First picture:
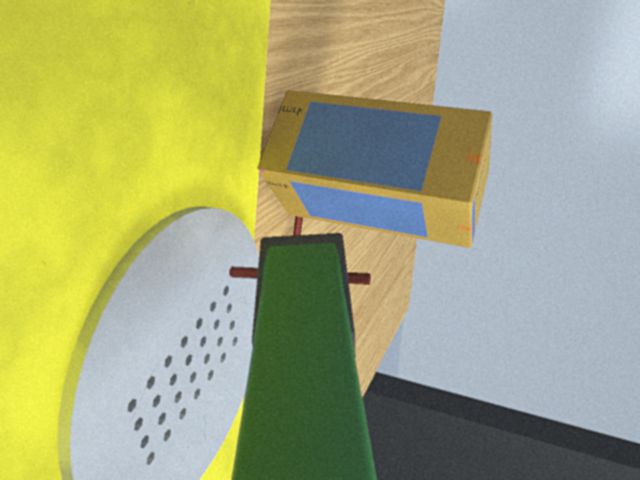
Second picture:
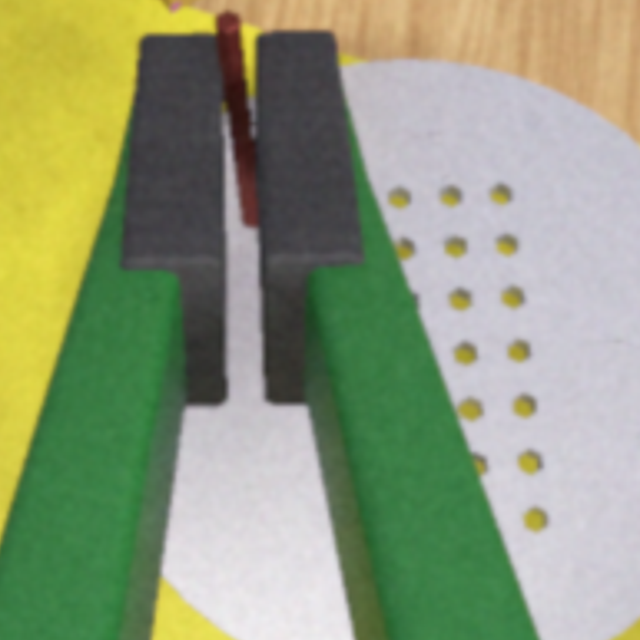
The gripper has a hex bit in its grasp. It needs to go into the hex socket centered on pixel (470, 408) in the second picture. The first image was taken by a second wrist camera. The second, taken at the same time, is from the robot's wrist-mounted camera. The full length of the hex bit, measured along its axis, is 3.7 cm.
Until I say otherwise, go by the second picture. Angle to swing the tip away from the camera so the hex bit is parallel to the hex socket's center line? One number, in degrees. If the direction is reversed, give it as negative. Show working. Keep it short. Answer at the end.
Tip at (252, 219)
30 mm back along its center line: (232, 64)
If it were straight, that would be at (252, 104)
The difference has a component of 37.2 px away from the camera
At about 8.47 px/mm, that's 37.2 / 8.47 = 4.4 mm
Its rear end leans asin(4.4 / 30) = 8° that way, so its tip points towards the camera
=> 8

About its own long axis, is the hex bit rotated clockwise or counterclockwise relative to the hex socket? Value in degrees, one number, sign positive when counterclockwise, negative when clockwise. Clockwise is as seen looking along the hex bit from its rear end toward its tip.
0

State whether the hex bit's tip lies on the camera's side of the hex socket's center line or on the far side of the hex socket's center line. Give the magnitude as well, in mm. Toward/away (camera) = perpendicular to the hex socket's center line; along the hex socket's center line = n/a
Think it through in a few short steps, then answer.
The second picture: tip at (252, 219), hex socket at (470, 408)
The first picture: tip at (230, 271), hex socket at (178, 397)
Let g be the gap along the axis, d the offset away from the second picture's camera, and s the offset to the right in the second picture
s ≈ -31.3 mm
In the second picture it looks 6.4 mm out along the axis: 0.3 g + 0.9 d + 0.31 s = 6.4
In the first picture it looks 1.3 mm out along the axis: 0.88 g + 0.36 d + 0.32 s = 1.3
Solving: g = 6.4 mm, d = 15.8 mm
=> 15.8 mm to the far side

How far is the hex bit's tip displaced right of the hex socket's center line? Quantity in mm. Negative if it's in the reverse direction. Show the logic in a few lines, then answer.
Tip at (252, 219), hex socket at (470, 408)
Gap along the axis ≈ 6.4 mm
Pushed straight in, it lands at (252, 239)
Its miss has a component of 252.1 px left
Scale that way ≈ 8.05 px/mm
Offset = 252.1 / 8.05 = 31.3 mm
=> -31.3
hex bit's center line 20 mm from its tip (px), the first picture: (304, 275)
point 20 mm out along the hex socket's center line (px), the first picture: (245, 419)
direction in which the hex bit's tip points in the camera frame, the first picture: [-0.97, -0.03, 0.24]
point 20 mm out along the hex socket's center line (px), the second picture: (499, 360)
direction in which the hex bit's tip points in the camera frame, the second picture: [0.06, 0.66, 0.75]
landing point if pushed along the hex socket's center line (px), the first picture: (209, 267)

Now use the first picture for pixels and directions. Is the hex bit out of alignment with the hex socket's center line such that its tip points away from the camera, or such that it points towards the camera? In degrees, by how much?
3 degrees towards

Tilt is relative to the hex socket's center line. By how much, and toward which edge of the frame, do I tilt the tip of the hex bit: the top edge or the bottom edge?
10° toward the top edge

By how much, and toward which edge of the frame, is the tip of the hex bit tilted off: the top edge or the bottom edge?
10° toward the bottom edge
